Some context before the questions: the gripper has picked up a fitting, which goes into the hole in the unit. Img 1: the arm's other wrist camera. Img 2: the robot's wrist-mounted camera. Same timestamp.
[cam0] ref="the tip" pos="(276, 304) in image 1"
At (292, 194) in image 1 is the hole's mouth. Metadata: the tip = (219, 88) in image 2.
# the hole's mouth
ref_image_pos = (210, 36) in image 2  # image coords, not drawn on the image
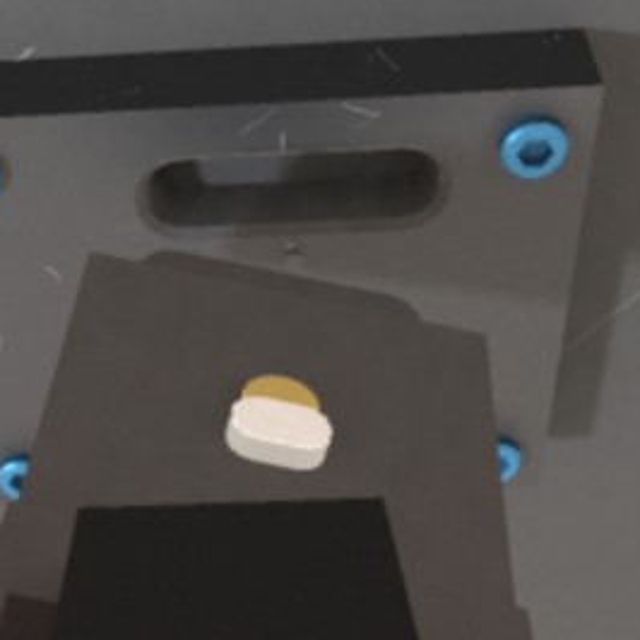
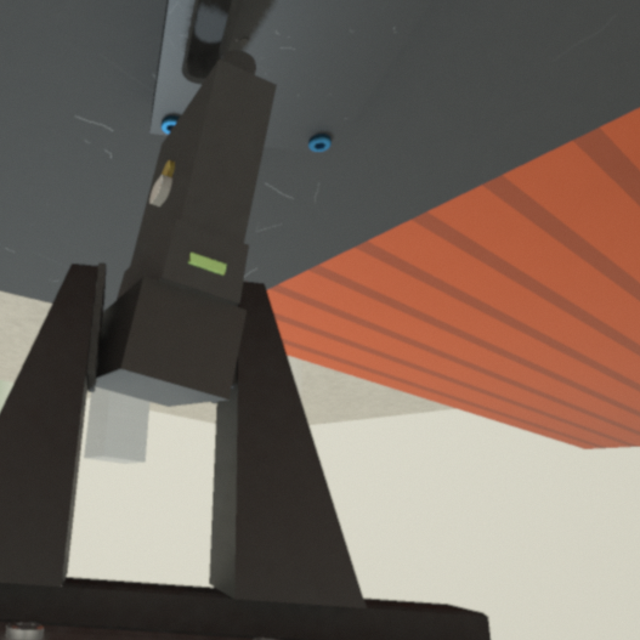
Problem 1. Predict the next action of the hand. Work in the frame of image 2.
Tilt the fitting's back end 9.3 degrees to the right and 3.8 degrees nearer to the camera, pivoting on its tip. Roll it 13.4 degrees anticlockwise, as seen from its back end. Move the fitting 2.5 mm to the left and 2.5 mm nearer to the camera. Then slide it straight in.

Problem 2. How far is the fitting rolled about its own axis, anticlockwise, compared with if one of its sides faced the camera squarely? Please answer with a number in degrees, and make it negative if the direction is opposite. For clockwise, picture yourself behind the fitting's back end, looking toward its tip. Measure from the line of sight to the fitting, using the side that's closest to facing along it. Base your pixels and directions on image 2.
-15.9

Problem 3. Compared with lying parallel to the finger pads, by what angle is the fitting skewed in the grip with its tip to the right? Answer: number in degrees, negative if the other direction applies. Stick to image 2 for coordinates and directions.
8.6

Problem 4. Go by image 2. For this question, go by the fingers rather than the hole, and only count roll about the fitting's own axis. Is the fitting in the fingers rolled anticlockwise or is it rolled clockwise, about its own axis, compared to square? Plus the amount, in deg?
clockwise, 13.0 degrees
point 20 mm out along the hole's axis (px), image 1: (304, 341)
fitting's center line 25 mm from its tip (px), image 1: (259, 484)
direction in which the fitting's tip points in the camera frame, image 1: [0.13, -0.60, 0.79]
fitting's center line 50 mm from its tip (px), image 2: (168, 306)
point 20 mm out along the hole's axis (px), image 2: (206, 111)
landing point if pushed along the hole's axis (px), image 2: (221, 45)
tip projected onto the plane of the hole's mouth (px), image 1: (270, 220)

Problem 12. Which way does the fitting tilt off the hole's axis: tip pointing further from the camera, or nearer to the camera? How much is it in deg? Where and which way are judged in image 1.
further, 8.9 degrees

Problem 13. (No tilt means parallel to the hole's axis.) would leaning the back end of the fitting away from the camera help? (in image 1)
yes

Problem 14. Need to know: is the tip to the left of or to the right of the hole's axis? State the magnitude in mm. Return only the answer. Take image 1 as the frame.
left, 2.2 mm
